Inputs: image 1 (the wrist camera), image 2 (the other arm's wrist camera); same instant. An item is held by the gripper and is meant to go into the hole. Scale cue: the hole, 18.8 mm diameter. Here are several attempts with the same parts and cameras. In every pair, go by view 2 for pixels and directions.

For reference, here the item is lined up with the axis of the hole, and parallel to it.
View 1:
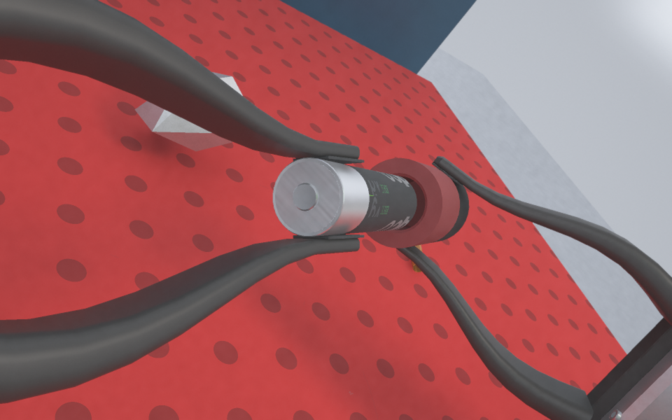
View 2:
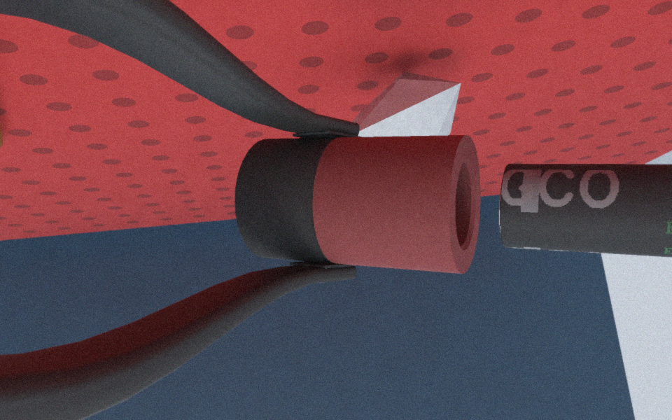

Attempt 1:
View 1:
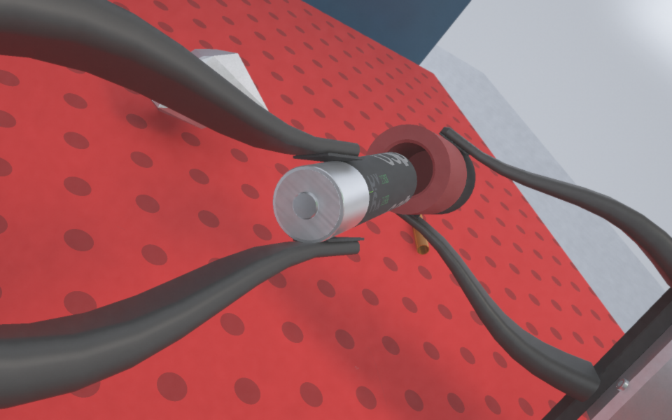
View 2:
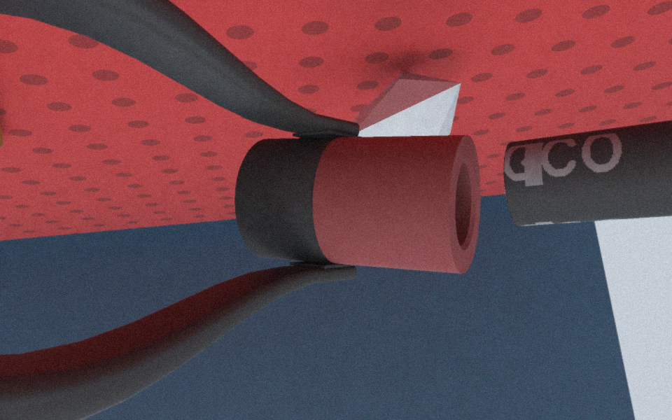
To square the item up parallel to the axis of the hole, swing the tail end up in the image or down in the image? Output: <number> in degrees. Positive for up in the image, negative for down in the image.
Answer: -7
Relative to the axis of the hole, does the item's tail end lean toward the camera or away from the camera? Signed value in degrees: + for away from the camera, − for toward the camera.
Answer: -5
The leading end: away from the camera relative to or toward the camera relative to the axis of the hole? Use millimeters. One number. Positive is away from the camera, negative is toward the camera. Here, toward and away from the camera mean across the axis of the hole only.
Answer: -1
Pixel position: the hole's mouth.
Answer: (466, 204)

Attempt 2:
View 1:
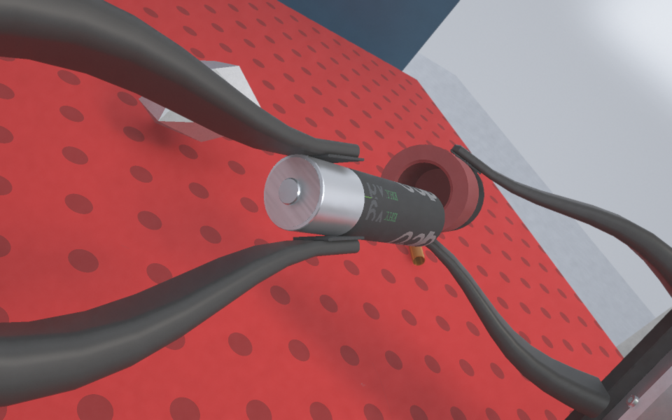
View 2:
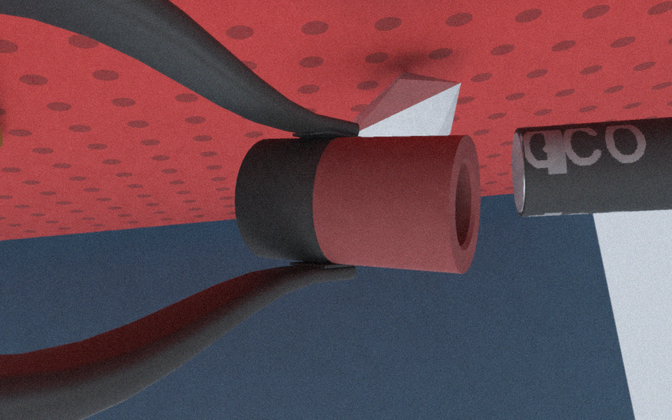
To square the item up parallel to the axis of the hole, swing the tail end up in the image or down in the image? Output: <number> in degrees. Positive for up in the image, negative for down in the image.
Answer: -4
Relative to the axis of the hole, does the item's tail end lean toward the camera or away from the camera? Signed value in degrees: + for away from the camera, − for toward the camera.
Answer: 16
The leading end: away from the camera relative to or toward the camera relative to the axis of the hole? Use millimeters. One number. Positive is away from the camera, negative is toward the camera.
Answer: -7
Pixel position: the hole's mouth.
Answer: (466, 204)

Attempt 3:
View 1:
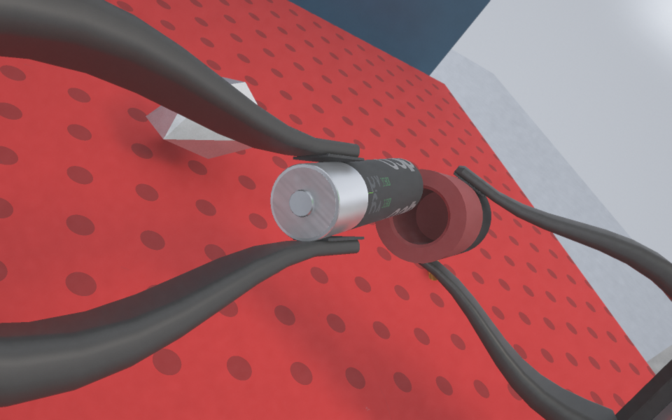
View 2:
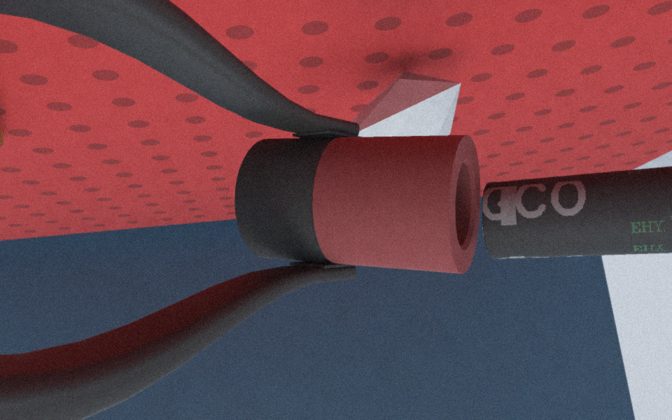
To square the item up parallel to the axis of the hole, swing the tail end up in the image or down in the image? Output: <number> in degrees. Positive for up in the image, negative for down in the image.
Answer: -6
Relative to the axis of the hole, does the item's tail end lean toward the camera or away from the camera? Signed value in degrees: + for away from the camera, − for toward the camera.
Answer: -2
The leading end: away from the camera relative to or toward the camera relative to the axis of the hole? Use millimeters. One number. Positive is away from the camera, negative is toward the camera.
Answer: 11
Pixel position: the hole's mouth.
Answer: (466, 204)
